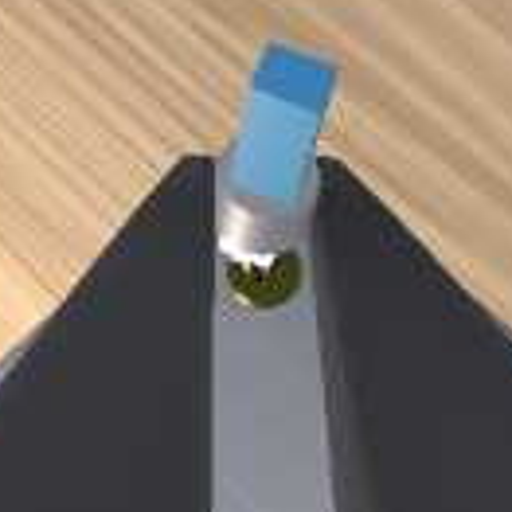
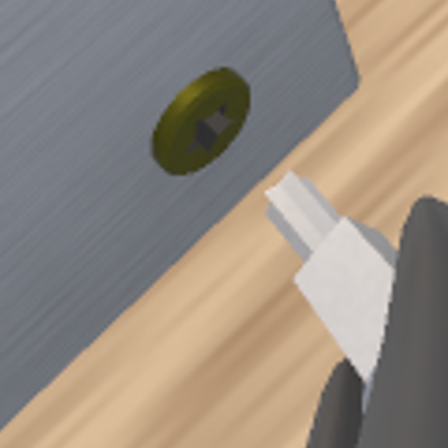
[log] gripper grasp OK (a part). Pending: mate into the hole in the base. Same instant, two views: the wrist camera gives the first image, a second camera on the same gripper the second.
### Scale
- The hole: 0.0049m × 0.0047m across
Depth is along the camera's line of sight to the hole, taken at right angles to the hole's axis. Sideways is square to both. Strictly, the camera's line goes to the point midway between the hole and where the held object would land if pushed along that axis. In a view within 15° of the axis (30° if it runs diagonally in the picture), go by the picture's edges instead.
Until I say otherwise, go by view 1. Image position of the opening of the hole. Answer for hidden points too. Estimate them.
[264, 267]
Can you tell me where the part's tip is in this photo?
[248, 255]
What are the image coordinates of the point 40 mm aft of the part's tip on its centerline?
[282, 122]
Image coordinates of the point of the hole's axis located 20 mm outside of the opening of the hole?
[275, 196]
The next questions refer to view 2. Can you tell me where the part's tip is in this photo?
[283, 190]
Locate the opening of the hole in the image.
[209, 130]
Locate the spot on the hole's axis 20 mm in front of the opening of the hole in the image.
[386, 310]
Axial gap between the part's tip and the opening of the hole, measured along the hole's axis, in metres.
0.010 m
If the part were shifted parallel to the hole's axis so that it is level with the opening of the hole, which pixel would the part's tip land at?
[200, 106]
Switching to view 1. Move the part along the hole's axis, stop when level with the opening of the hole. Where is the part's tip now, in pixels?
[244, 287]
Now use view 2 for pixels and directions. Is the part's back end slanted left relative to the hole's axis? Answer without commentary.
Yes
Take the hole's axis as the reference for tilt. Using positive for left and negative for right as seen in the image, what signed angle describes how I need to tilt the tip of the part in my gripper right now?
4.2°
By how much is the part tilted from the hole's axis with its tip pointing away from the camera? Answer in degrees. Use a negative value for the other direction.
3.9
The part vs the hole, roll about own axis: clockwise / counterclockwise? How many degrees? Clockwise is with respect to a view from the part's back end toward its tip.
Can't tell exactly from this view: somewhere between 15.0 degrees counterclockwise and 44.0 degrees counterclockwise. A closer look or another angle would help.
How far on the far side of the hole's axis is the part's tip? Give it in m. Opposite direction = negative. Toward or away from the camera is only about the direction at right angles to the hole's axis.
-0.003
